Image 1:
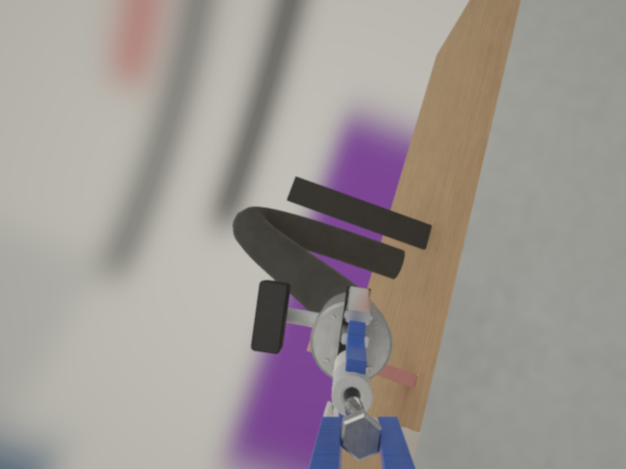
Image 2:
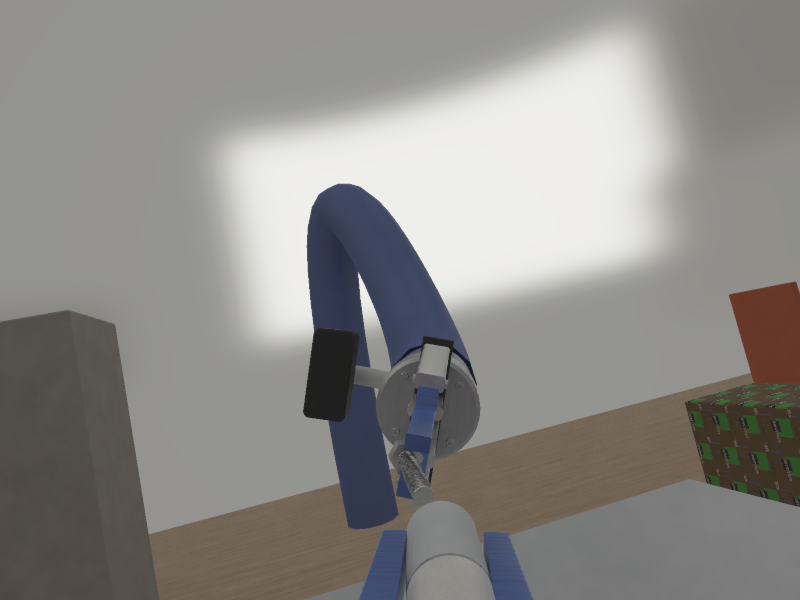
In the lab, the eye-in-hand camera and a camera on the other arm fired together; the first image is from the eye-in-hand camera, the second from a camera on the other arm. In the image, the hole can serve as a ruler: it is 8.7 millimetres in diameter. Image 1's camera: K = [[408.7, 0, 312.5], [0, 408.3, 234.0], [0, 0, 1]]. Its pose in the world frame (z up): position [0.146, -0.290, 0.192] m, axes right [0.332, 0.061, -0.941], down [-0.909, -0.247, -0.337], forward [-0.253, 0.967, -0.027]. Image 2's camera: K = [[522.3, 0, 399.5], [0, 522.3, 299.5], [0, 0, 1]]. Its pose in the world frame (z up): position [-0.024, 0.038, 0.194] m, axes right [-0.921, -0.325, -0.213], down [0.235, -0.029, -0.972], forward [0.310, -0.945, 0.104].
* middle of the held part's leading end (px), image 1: (353, 405)
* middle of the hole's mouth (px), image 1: (352, 396)
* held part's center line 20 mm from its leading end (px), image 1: (356, 416)
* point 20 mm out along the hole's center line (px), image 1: (353, 411)
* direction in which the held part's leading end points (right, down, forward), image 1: [0.05, 0.21, 0.98]
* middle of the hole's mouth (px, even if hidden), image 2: (441, 535)
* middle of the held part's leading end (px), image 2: (423, 497)
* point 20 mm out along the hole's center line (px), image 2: (437, 506)
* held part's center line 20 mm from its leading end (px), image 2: (414, 477)
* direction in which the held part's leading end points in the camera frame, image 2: [0.12, 0.01, -0.99]
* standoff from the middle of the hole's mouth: 26 mm
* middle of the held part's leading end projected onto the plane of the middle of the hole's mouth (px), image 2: (426, 533)
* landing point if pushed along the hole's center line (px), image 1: (352, 387)
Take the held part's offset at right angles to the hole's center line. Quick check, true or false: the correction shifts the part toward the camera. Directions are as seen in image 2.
False
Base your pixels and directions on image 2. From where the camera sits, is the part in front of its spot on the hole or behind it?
in front
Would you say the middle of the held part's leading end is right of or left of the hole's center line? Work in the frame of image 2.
left
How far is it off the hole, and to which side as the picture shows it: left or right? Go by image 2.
4 mm to the left
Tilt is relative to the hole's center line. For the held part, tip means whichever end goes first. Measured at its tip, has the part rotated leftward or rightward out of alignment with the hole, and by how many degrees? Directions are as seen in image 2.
Rightward, 8°
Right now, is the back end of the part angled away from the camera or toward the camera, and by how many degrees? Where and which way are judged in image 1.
Toward the camera, 8 degrees
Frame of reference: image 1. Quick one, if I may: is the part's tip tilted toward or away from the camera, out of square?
Away
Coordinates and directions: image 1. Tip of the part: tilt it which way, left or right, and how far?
2° to the right
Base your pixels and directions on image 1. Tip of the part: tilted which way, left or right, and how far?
2° to the left
